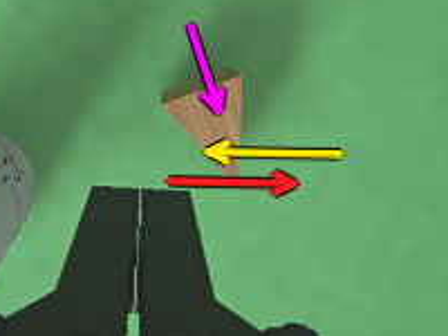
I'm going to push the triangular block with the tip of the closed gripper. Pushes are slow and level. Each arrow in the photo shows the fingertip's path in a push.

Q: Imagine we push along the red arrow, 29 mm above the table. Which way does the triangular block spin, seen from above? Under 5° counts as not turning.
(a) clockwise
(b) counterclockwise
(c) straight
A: b
